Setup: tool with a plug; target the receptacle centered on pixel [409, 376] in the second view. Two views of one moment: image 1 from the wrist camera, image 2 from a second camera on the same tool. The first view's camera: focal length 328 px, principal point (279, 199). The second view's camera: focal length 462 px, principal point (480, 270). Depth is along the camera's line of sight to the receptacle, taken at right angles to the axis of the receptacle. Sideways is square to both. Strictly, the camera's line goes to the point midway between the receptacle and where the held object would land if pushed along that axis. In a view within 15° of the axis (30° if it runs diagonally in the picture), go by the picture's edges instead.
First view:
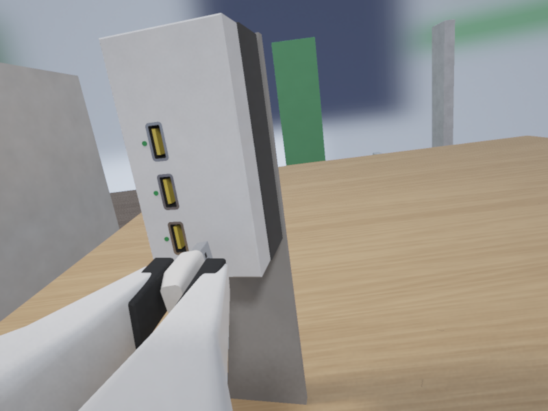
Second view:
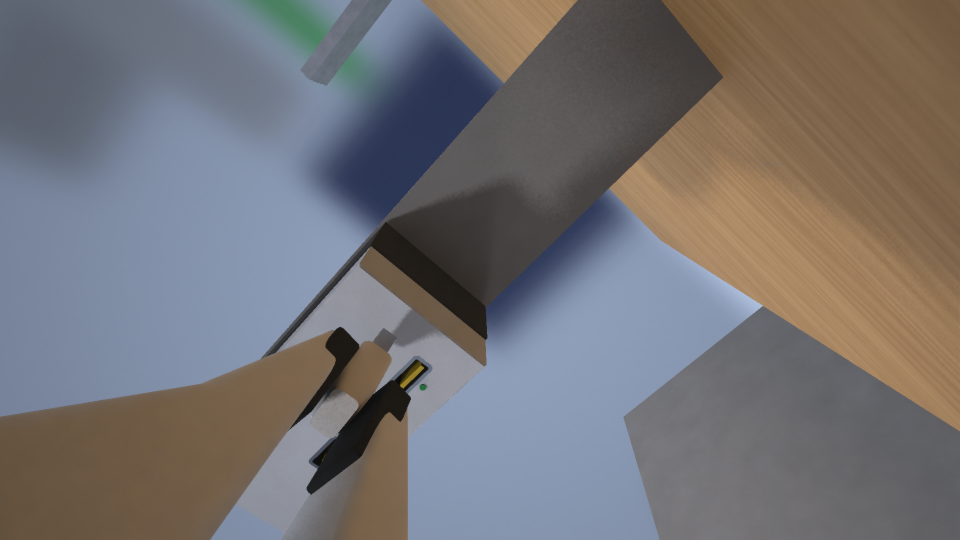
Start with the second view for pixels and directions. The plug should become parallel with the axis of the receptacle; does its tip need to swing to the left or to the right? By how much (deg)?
7 degrees left

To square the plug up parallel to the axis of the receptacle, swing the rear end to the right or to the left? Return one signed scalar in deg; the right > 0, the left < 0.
7

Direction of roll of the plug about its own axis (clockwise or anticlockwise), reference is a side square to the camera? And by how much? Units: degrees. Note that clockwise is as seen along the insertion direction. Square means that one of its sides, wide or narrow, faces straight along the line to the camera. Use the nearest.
4 degrees clockwise

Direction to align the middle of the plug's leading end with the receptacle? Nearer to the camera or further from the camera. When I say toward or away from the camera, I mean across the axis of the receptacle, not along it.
further

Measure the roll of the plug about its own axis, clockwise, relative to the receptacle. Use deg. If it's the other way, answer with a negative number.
-6

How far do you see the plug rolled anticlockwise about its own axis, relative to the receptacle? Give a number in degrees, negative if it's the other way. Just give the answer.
6

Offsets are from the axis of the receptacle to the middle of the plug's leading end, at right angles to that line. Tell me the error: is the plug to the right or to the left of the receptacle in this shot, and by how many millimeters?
To the left, 10.6 millimeters

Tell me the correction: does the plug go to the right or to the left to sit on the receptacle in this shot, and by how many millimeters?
To the right, 10.6 millimeters

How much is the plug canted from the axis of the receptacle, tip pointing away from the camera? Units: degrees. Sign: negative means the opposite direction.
3

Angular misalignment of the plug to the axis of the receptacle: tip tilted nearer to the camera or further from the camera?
further

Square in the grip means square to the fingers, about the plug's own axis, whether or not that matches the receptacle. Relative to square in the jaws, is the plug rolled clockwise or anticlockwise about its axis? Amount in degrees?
11 degrees anticlockwise
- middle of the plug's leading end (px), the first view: (206, 256)
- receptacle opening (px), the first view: (178, 238)
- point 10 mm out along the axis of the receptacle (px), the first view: (165, 249)
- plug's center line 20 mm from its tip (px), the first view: (188, 283)
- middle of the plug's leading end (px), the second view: (377, 348)
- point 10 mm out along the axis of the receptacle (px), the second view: (404, 397)
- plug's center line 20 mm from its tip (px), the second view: (352, 386)
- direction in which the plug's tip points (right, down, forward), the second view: [0.08, -0.27, 0.96]
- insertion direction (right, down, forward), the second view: [-0.01, -0.36, 0.93]
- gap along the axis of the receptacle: 6.2 mm
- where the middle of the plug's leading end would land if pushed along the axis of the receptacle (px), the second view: (382, 336)
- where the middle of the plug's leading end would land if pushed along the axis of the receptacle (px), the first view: (213, 249)

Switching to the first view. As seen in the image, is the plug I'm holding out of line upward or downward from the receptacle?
downward

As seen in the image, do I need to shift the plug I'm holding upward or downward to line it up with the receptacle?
upward
